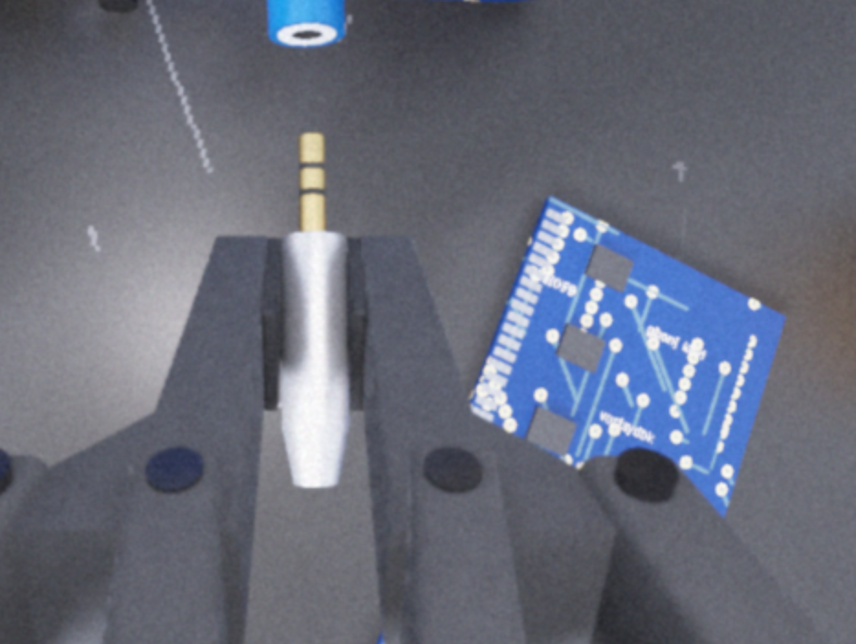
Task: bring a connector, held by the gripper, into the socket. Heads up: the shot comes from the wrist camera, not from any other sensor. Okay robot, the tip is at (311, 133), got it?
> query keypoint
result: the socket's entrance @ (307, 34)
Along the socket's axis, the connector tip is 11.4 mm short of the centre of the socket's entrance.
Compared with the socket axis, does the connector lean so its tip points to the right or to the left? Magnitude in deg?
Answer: Right, 1 degree
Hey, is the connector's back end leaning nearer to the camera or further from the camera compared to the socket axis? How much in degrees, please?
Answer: Nearer, 4 degrees
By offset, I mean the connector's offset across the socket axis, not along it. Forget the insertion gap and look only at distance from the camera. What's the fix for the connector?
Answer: Move it toward the camera.
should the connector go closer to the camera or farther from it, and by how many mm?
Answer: closer to the camera, 6.3 mm
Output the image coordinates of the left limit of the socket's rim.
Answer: (290, 35)
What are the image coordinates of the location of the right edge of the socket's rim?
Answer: (323, 34)
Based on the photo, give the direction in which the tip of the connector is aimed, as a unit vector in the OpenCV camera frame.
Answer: [-0.01, -0.99, 0.17]
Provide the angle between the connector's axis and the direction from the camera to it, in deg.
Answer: 74 degrees
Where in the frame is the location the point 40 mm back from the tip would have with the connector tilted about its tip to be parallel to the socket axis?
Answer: (323, 440)
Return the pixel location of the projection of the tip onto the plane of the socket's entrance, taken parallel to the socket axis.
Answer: (307, 50)
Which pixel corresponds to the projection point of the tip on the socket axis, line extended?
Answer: (310, 122)
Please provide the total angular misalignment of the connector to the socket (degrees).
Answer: 4 degrees
